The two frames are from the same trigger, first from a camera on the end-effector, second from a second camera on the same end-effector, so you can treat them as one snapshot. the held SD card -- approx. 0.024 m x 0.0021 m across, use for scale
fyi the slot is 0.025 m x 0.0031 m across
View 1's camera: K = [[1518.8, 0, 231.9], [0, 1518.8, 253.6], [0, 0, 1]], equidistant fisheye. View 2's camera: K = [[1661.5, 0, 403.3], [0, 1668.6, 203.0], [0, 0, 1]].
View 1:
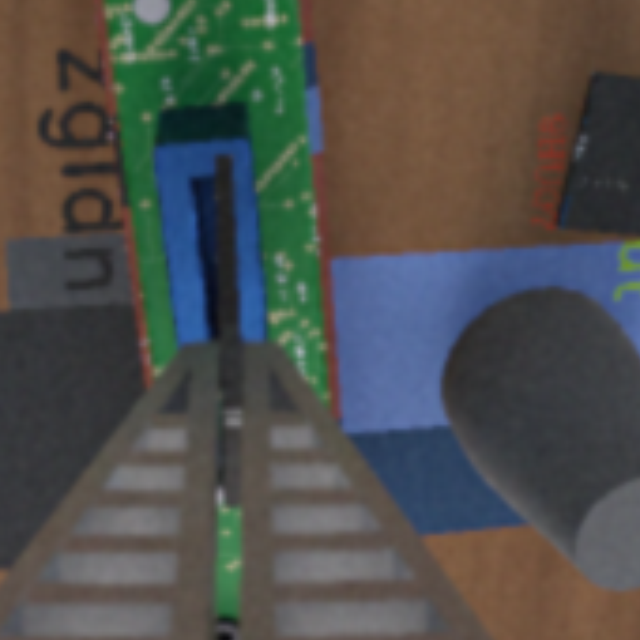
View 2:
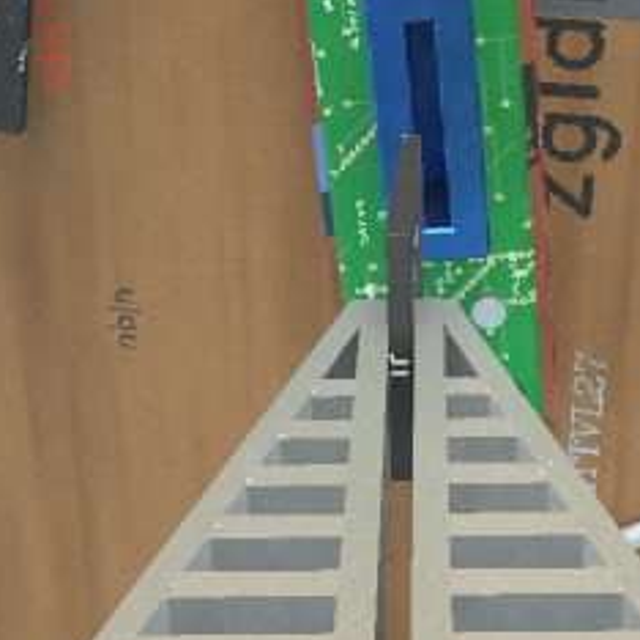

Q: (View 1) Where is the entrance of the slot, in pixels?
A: (213, 268)
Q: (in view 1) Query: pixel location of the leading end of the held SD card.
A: (225, 242)
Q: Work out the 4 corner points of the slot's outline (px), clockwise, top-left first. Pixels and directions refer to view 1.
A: (190, 177), (216, 175), (235, 354), (211, 356)
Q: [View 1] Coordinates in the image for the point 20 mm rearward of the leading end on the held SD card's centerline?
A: (230, 347)
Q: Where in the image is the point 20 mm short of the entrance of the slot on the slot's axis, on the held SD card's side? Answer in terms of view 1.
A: (209, 347)
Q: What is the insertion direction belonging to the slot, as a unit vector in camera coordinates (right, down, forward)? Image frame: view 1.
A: [0.01, -0.44, 0.90]
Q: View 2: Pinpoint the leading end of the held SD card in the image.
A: (413, 242)
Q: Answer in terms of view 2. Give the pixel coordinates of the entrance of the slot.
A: (428, 130)
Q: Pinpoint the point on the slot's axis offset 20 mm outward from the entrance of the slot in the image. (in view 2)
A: (429, 211)
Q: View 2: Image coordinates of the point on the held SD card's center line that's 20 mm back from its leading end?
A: (405, 311)
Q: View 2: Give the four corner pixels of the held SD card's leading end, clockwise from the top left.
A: (401, 134), (421, 134), (424, 345), (405, 345)
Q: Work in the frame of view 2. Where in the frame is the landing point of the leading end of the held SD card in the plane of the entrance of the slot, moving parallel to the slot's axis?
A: (413, 199)
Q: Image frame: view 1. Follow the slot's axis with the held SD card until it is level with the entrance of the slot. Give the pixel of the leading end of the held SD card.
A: (226, 206)
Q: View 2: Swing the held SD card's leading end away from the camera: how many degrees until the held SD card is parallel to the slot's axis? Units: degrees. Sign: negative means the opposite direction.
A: -8.4
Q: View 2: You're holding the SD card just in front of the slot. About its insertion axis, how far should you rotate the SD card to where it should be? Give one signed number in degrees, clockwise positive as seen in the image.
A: -4.2°
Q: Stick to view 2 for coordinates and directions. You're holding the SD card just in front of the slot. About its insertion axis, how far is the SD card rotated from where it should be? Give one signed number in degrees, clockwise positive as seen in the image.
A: +4.2°
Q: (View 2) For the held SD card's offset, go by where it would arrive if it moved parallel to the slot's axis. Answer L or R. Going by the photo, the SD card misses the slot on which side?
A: L
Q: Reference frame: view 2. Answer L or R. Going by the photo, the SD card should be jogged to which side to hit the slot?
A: R
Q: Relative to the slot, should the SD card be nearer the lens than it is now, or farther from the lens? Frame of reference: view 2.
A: Nearer
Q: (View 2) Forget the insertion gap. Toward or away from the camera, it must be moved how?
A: Toward the camera
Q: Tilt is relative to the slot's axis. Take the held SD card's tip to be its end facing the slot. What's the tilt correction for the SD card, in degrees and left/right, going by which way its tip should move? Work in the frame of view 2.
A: 1.9° left
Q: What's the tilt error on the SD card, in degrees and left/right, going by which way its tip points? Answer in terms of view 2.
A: 1.9° right
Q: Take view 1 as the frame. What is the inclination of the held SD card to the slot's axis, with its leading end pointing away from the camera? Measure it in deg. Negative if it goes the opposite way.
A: -8.3
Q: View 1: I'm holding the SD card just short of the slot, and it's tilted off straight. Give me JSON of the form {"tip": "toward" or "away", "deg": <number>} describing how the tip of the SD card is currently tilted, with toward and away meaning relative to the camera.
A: {"tip": "toward", "deg": 8.3}
